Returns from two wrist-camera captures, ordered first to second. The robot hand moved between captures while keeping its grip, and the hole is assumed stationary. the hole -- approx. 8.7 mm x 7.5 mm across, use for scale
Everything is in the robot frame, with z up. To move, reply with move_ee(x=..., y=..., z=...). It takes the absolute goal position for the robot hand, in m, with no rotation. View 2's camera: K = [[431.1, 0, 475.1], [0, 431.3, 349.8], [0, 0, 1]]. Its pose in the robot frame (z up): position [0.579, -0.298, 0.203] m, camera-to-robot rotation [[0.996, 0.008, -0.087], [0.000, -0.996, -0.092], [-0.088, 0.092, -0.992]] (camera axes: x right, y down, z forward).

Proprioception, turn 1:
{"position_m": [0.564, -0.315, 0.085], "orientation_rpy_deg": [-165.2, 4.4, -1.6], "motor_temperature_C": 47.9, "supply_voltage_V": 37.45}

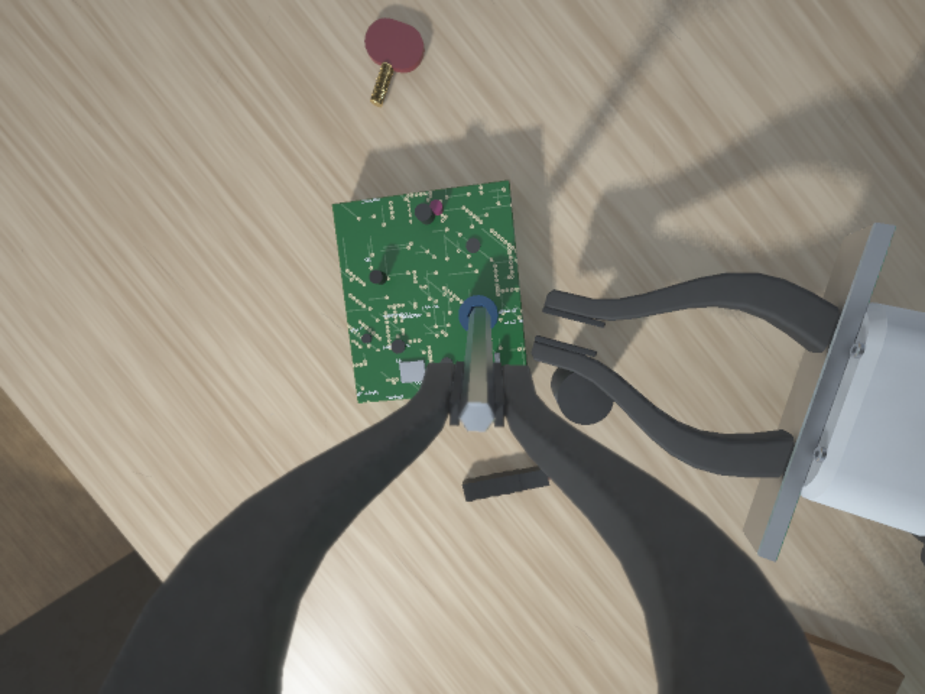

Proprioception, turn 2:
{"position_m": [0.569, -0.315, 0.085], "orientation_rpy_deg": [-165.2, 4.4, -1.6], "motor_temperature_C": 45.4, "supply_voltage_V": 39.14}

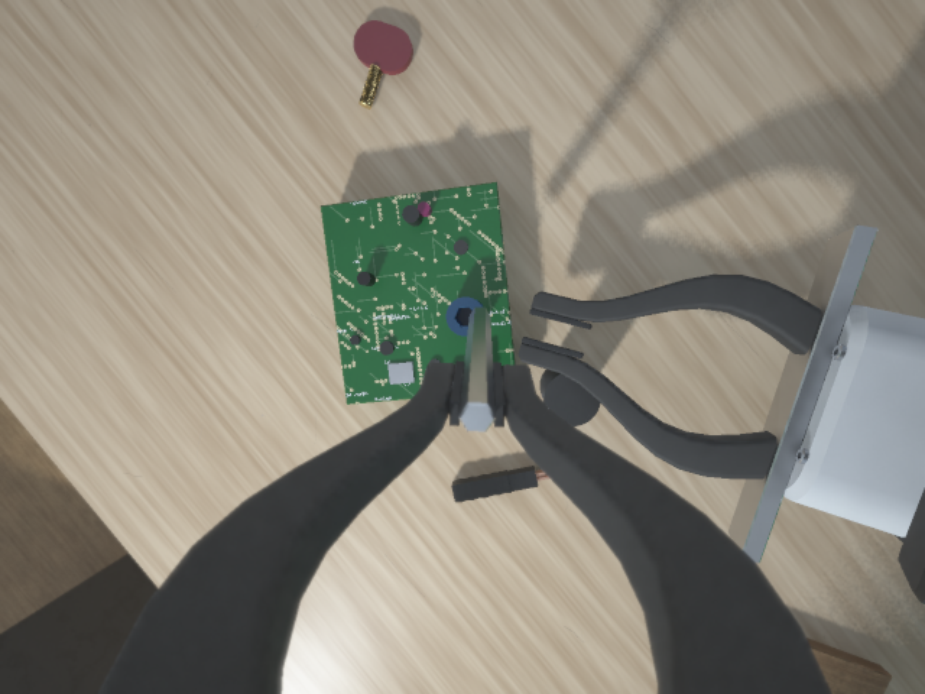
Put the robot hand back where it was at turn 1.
move_ee(x=0.564, y=-0.315, z=0.085)
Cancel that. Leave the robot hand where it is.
move_ee(x=0.569, y=-0.315, z=0.085)
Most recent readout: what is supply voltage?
39.14 V
